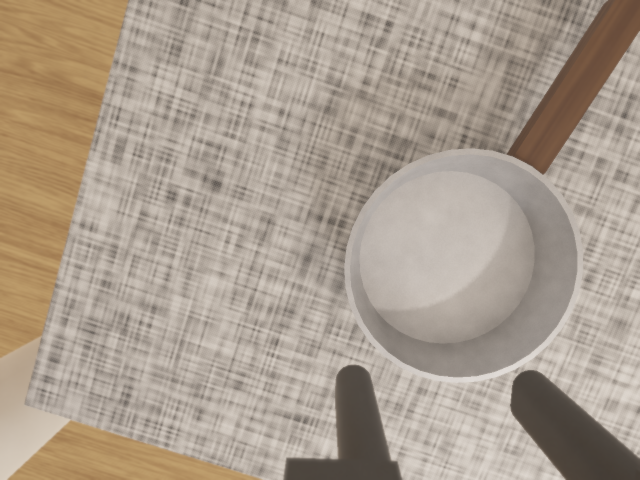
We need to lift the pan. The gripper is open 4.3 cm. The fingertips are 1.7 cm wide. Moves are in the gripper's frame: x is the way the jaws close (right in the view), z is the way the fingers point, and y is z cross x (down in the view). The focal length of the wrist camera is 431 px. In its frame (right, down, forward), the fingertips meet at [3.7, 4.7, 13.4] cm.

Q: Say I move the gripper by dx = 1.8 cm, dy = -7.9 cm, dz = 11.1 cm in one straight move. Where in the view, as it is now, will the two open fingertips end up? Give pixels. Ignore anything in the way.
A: [388, 155] and [467, 157]

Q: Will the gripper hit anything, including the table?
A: No

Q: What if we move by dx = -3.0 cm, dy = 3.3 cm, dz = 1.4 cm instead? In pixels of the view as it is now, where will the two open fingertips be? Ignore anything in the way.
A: [277, 455] and [399, 459]

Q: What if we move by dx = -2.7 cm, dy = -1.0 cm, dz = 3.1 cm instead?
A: [292, 323] and [406, 327]
